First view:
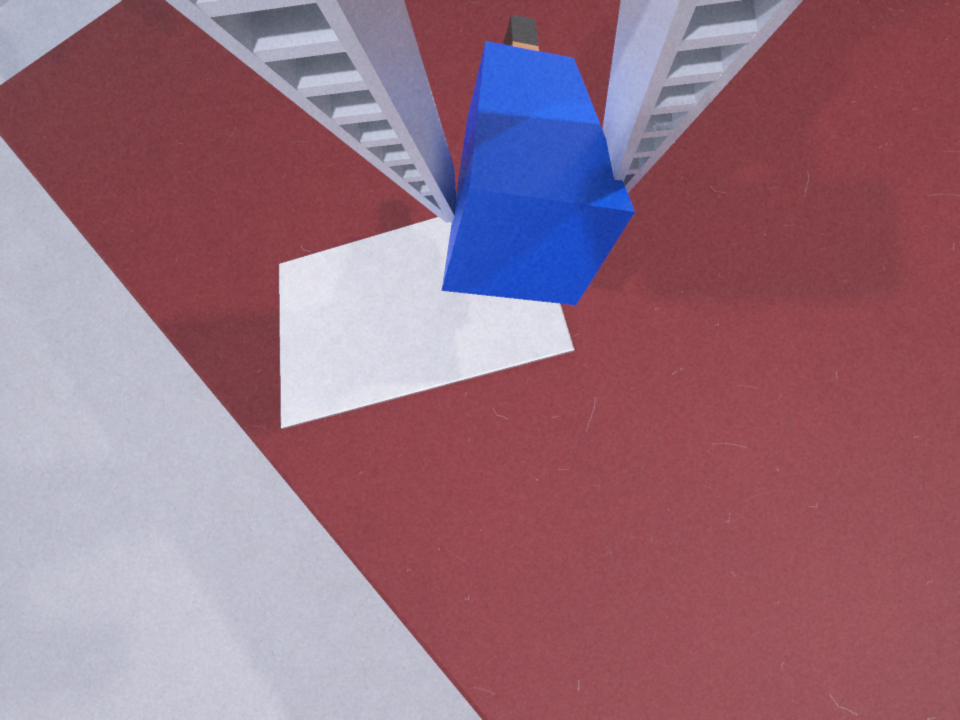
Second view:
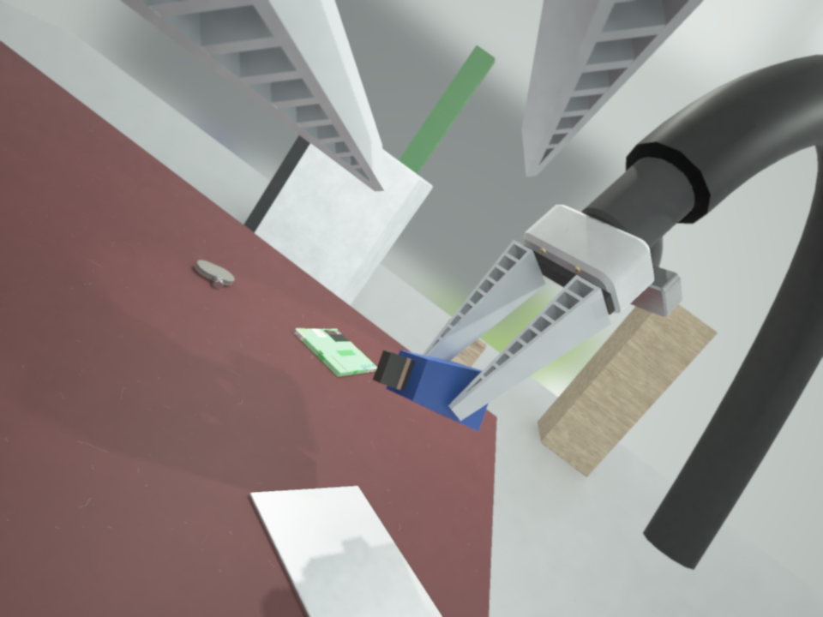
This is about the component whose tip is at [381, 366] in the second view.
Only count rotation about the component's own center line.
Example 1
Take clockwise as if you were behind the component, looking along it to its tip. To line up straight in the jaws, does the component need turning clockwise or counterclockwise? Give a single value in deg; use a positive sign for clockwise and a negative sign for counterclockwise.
-19

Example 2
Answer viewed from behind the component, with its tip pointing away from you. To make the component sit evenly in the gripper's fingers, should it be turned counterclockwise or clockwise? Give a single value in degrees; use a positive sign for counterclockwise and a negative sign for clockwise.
19

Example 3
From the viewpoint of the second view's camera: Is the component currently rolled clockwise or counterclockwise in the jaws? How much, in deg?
Counterclockwise, 19 degrees

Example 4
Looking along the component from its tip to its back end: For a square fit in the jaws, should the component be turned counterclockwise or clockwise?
Clockwise
